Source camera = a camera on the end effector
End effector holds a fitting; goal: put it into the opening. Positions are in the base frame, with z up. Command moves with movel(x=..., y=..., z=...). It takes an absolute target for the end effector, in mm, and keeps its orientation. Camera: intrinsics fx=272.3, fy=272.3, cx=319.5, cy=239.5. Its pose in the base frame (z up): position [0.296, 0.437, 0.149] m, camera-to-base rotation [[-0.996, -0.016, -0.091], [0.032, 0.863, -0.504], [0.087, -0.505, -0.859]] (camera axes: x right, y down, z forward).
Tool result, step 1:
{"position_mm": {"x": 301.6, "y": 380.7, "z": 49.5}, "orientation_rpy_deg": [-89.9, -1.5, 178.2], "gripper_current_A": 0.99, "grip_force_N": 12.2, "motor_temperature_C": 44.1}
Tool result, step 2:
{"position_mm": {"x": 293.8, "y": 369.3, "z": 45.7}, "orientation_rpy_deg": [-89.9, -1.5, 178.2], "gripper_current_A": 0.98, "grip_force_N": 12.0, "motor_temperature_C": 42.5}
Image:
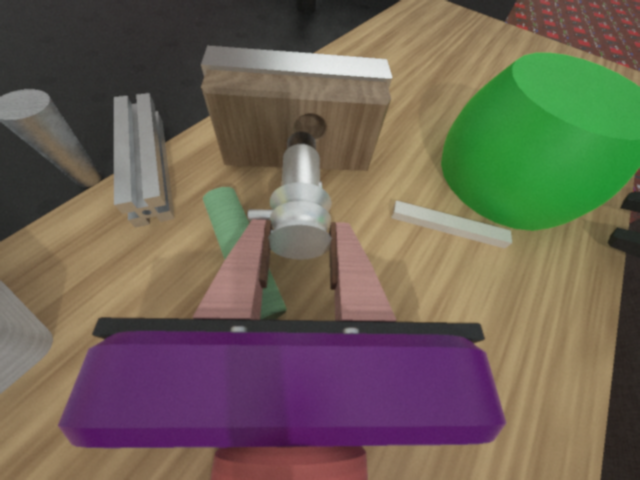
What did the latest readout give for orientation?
[-89.9, -1.5, 178.2]

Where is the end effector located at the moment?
{"x": 293.8, "y": 369.3, "z": 45.7}

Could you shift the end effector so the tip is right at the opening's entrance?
movel(x=289.3, y=367.6, z=54.5)
